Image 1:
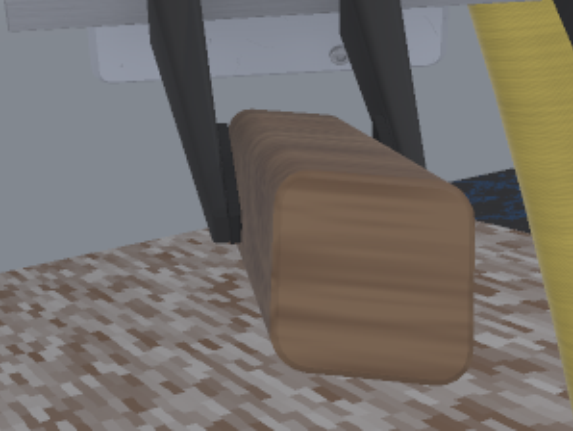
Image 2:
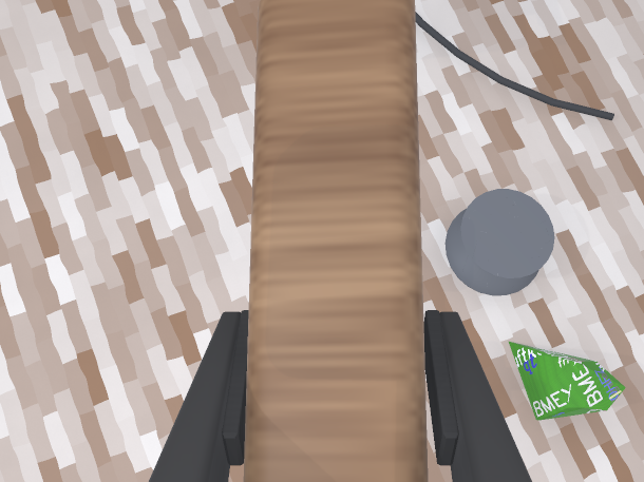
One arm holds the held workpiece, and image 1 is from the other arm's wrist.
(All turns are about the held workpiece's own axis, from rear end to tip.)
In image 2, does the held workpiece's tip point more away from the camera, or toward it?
Away
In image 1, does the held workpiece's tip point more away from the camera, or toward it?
Toward
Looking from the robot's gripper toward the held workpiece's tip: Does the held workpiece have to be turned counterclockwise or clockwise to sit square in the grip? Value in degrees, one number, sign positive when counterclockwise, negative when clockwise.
-7.1
